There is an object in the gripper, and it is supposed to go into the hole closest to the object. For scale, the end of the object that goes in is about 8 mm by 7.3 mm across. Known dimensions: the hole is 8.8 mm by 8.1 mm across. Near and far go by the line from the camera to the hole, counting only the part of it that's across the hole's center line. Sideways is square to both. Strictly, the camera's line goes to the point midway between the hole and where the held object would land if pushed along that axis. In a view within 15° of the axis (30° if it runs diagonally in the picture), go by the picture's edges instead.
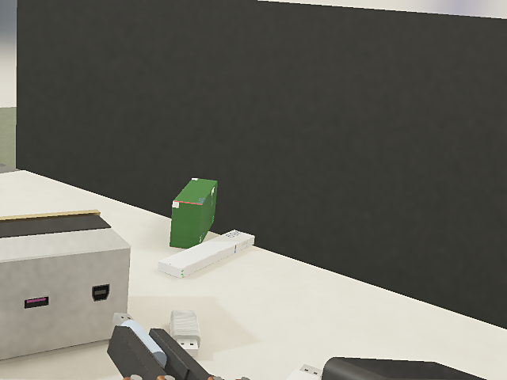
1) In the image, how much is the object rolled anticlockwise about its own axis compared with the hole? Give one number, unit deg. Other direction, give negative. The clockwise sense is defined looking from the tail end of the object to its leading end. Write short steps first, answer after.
Across its leading end, its midline runs from (117, 326) to (121, 313)
Matched to the hole, that would run from (119, 325) to (119, 313)
So it's rolled about 15° clockwise
Answer: -15
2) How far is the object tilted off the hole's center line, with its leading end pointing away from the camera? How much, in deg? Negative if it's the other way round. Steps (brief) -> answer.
Leading end at (119, 319)
10 mm back along its center line: (126, 328)
If it were straight, that would be at (126, 328)
The difference has a component of 0.0 px nearer to the camera
At about 1.62 px/mm, that's 0.0 / 1.62 = 0.0 mm
Its tail end leans asin(0.0 / 10) = 0° that way
Answer: 0
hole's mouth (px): (100, 292)
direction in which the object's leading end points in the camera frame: [-0.54, -0.27, 0.80]
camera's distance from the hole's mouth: 35.7 cm
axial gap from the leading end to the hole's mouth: 33.3 mm
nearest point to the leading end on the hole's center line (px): (122, 318)
